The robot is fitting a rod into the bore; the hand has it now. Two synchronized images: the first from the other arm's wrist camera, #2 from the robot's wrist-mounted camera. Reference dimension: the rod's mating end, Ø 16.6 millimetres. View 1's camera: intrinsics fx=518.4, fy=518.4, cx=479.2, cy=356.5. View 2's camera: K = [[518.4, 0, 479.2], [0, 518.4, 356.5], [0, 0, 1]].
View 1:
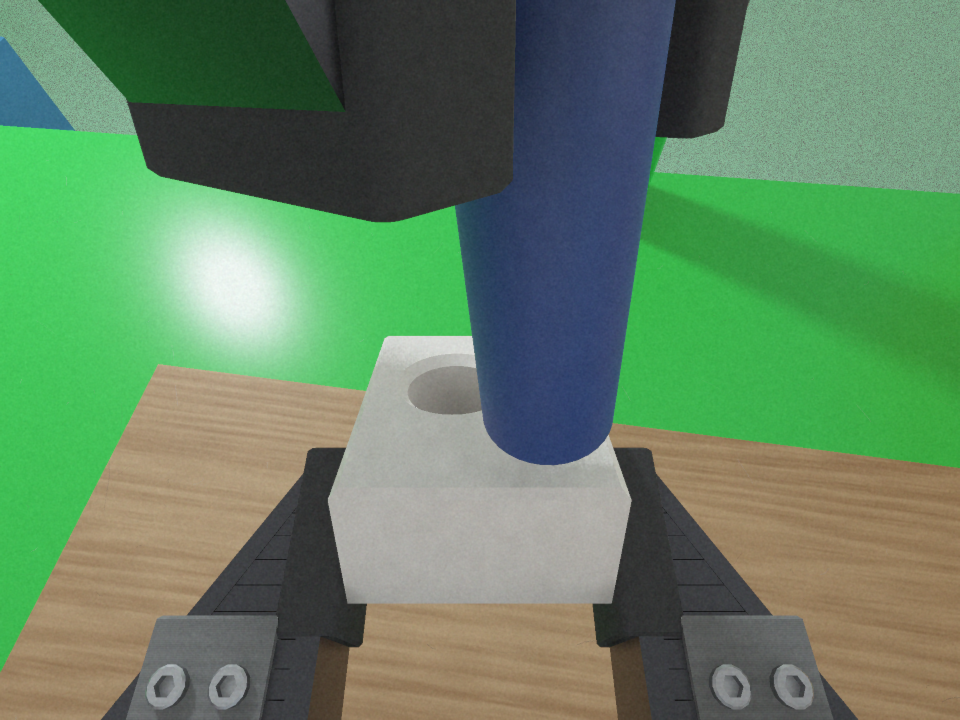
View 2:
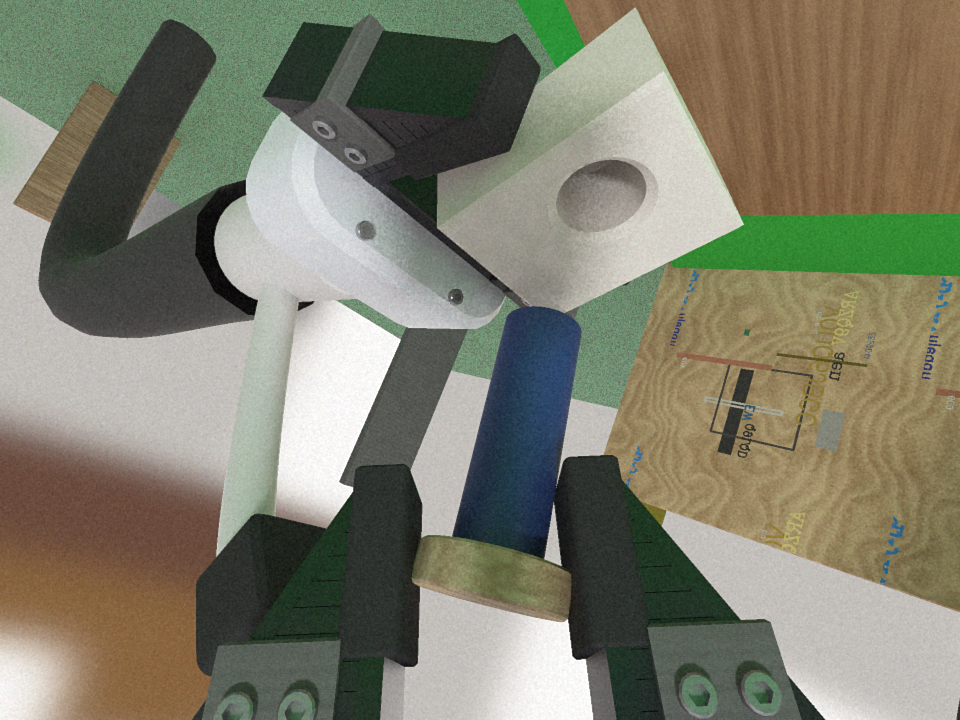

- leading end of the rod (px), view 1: x=546, y=410
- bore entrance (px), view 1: x=454, y=381
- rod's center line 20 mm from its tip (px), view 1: x=547, y=284
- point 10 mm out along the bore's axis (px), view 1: x=453, y=330
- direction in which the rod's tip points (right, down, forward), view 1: [0.09, 0.71, 0.70]
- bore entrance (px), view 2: x=602, y=204
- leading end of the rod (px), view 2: x=542, y=328
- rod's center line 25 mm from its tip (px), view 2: x=520, y=436
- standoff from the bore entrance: 0.0100 m
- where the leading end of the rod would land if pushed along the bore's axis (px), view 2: x=538, y=293
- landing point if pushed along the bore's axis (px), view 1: x=542, y=469
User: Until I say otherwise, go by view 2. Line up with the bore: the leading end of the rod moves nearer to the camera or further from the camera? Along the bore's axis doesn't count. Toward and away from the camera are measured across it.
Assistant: nearer
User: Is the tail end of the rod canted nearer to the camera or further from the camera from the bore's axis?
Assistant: further
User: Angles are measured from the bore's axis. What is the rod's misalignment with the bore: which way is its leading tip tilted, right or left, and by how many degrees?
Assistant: Right, 16.2 degrees
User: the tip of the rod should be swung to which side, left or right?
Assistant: left
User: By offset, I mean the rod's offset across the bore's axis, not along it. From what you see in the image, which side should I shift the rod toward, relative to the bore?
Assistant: The right
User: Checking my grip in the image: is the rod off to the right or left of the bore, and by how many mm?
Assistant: Left, 15.7 mm
